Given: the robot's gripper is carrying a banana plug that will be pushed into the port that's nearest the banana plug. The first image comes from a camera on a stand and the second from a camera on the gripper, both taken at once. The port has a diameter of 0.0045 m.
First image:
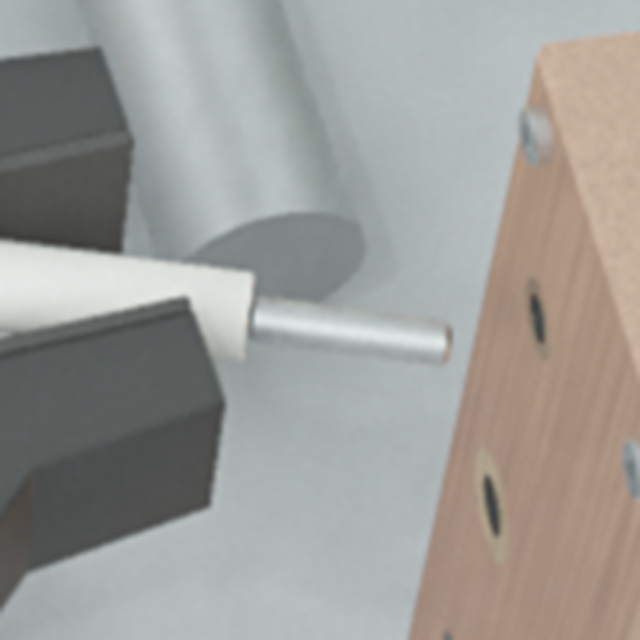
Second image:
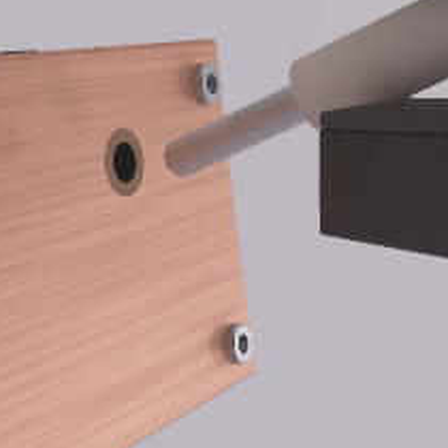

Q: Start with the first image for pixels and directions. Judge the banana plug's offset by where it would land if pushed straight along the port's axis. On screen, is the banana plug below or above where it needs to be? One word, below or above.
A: below

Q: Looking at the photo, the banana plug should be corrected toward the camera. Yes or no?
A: Yes

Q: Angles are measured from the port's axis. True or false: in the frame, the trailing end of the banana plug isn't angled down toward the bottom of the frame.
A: True

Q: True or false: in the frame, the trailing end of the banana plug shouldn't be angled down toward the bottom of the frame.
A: False

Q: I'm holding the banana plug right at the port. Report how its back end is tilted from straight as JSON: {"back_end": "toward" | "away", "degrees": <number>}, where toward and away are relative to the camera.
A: {"back_end": "away", "degrees": 10}

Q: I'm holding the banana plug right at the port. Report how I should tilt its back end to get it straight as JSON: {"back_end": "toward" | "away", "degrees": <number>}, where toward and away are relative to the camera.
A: {"back_end": "toward", "degrees": 10}
